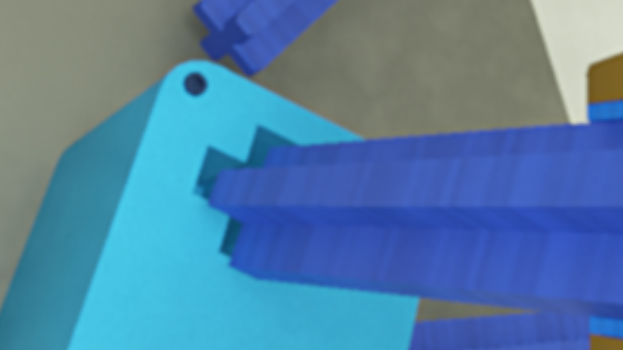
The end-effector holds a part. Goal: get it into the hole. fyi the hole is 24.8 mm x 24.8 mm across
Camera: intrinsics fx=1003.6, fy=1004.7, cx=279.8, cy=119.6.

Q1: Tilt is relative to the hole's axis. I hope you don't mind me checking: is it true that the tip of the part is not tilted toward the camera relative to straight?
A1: No

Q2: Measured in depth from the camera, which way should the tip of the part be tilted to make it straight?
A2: Away from the camera

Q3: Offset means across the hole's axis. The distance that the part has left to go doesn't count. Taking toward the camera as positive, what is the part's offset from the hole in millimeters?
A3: 3 mm

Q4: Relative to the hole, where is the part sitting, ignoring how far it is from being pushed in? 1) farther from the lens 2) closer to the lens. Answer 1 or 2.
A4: 2

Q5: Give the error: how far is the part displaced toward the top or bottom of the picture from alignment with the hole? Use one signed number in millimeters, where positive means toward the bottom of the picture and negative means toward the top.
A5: +3 mm

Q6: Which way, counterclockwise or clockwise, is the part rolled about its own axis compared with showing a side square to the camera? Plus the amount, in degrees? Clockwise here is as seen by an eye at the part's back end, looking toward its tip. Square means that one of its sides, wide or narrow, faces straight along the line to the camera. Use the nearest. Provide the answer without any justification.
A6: 22° clockwise

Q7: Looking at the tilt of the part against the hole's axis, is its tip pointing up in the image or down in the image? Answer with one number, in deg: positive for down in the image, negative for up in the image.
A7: -11

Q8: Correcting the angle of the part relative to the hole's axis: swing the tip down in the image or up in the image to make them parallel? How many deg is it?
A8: 11° down

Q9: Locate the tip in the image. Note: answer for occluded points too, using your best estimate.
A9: [259, 212]

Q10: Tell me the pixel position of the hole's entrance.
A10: [261, 196]

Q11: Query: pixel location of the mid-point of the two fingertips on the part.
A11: [598, 217]

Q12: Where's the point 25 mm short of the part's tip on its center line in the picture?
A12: [351, 214]

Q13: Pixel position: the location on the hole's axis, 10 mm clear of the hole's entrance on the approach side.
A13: [288, 185]

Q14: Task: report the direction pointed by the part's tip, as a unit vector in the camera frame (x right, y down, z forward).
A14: [-0.58, 0.07, 0.81]

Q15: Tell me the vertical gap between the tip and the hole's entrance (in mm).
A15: 2

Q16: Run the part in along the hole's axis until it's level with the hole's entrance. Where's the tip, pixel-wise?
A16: [253, 215]
